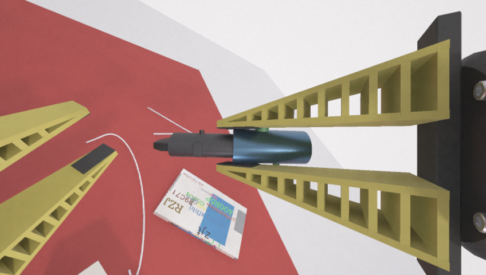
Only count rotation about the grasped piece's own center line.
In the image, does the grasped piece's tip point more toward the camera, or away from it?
Away
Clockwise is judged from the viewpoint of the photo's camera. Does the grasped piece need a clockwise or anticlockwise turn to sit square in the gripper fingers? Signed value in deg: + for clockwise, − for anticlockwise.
10
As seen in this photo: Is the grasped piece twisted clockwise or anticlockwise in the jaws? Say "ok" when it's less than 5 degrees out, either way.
Anticlockwise
